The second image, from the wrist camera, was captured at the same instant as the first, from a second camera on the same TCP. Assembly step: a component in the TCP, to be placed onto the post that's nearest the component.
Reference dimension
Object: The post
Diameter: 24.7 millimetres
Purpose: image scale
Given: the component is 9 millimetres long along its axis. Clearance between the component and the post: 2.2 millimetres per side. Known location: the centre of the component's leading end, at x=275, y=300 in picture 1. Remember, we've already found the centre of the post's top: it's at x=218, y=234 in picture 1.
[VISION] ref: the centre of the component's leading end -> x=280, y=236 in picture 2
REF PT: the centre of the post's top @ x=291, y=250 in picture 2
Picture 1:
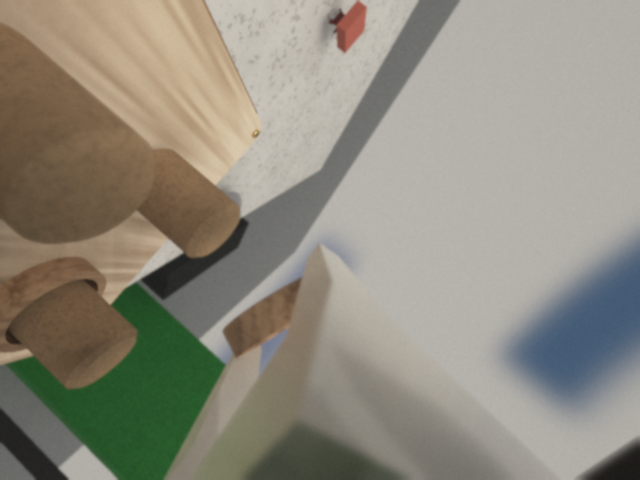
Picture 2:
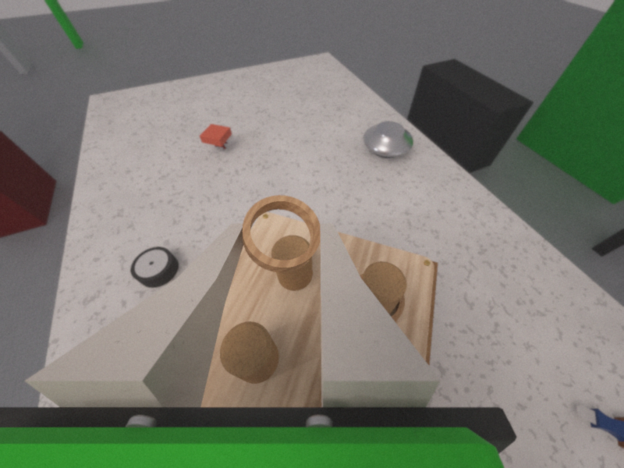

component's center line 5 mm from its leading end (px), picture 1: x=284, y=314
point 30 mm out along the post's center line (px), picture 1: x=282, y=290
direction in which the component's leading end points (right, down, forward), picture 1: [-0.53, -0.82, 0.21]
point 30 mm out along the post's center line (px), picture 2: x=286, y=219
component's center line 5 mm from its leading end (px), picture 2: x=282, y=232
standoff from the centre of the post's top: 31.2 mm
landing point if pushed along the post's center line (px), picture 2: x=287, y=266
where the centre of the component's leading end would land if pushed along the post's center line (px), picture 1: x=202, y=235

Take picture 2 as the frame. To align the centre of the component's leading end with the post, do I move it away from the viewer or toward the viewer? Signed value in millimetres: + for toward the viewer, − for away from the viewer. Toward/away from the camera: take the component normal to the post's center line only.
-10.5

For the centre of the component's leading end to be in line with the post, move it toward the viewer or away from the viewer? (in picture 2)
away

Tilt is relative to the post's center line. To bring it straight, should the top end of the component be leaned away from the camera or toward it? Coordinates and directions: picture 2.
Lean it 14 degrees away from the camera.

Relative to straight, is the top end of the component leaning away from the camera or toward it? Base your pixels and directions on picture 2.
It leans 14 degrees toward the camera.

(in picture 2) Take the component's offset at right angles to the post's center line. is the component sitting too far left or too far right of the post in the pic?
too far left
